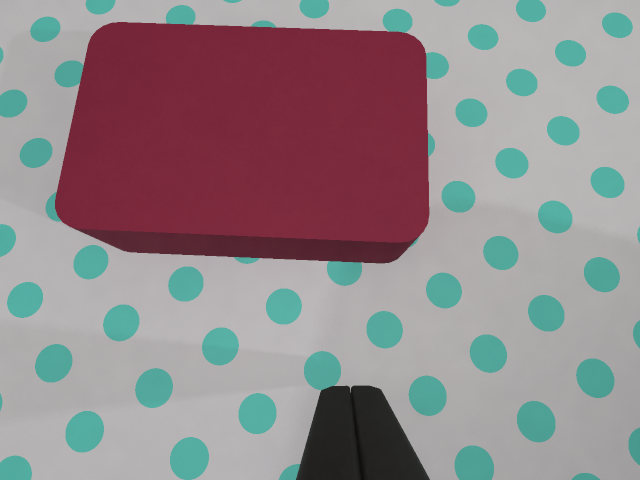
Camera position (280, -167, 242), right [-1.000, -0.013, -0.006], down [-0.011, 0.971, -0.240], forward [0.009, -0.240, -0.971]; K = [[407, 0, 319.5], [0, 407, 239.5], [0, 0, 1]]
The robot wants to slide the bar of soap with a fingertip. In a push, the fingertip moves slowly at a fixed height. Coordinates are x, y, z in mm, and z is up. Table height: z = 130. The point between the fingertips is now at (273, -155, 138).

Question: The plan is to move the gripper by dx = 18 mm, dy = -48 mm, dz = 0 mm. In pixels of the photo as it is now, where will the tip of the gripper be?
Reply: (281, 205)

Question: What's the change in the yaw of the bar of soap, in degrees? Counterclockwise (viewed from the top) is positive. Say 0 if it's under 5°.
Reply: 0

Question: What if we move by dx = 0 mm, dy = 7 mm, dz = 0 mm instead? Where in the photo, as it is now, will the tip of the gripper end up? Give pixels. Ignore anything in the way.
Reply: (350, 425)
